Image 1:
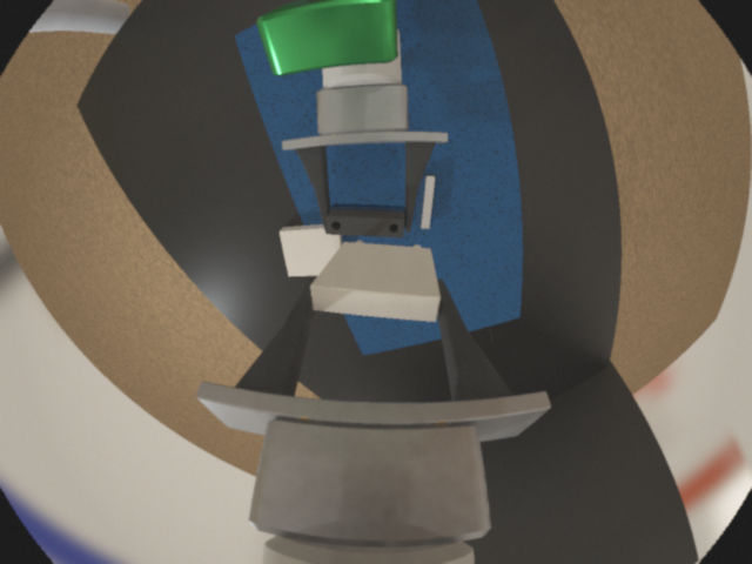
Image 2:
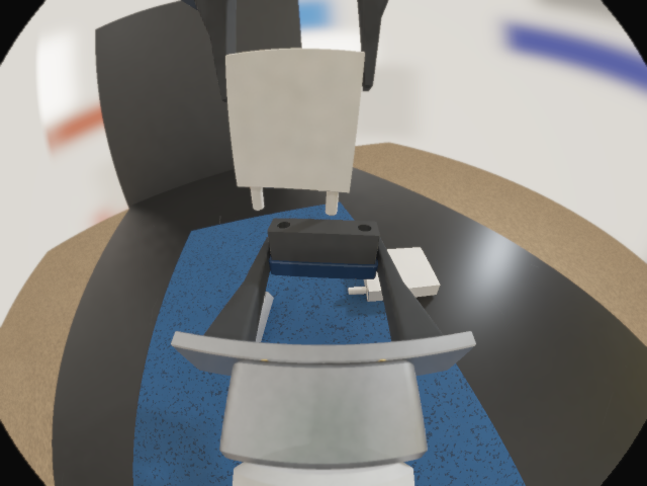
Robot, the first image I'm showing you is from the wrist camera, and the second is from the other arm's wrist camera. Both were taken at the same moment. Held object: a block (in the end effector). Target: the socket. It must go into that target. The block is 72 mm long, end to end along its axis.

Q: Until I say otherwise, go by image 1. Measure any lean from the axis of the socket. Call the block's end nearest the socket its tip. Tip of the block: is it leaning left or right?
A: Right.

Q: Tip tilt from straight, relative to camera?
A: 6° away from the camera.

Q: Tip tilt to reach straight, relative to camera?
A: 6° toward the camera.

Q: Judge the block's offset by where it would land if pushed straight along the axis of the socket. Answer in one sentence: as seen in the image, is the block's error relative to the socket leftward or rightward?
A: Its error is rightward.

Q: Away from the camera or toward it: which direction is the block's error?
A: Away from the camera.

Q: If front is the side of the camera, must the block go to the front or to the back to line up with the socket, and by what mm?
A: To the front, 10 mm.
